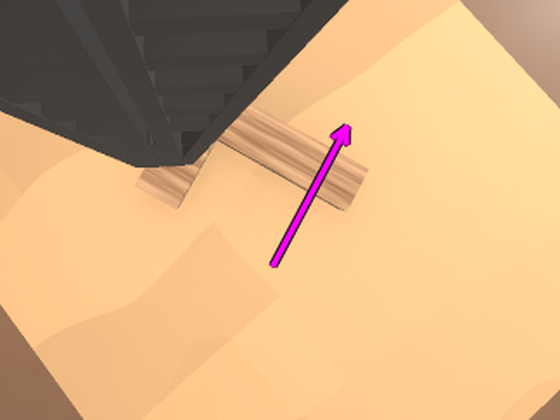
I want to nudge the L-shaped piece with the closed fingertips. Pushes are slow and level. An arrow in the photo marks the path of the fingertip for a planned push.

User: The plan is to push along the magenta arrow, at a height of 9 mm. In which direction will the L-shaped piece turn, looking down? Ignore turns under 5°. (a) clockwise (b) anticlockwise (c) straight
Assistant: b
